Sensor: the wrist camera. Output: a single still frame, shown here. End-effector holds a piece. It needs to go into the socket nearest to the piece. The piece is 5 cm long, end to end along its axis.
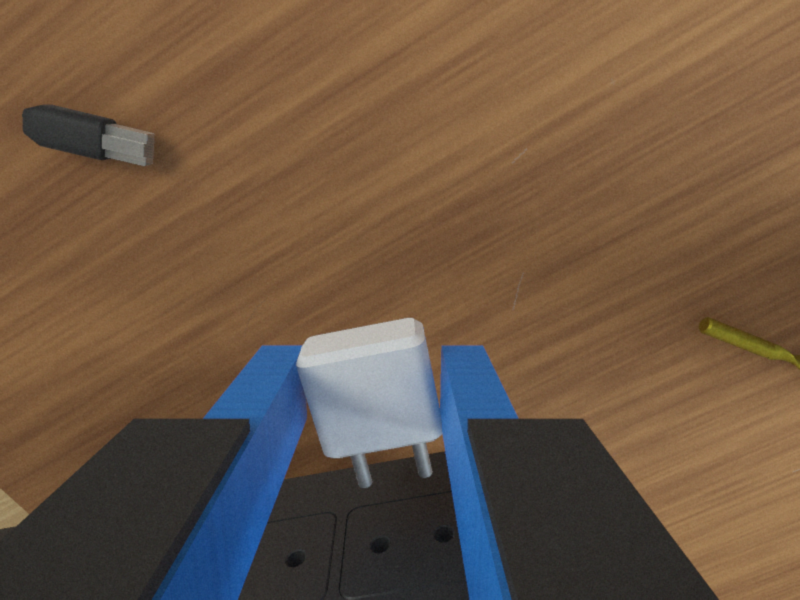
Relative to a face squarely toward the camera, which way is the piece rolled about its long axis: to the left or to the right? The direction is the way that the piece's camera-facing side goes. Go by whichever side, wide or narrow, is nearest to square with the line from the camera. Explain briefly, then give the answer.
Across its tip, its midline runs from (359, 485) to (432, 472)
Square to the camera, that would run from (359, 489) to (431, 468)
So it's rolled about 10° to the left
Answer: Left
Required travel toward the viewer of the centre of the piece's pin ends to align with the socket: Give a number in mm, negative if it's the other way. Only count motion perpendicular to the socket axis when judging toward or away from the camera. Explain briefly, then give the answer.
Tip at (395, 479), socket at (411, 538)
Gap along the axis ≈ 10.9 mm
Pushed straight in, it lands at (402, 505)
Its miss has a component of 34.2 px away from the viewer
Scale that way ≈ 2.47 px/mm
Offset = 34.2 / 2.47 = 13.8 mm
Answer: 13.8
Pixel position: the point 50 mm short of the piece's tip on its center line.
(358, 337)
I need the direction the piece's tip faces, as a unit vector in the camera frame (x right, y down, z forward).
[0.20, 0.91, 0.36]
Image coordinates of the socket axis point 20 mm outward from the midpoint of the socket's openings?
(398, 485)
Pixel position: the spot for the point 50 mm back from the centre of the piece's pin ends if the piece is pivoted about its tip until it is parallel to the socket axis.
(358, 337)
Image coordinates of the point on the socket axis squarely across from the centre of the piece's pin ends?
(404, 510)
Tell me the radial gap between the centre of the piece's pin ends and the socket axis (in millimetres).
13.8 mm
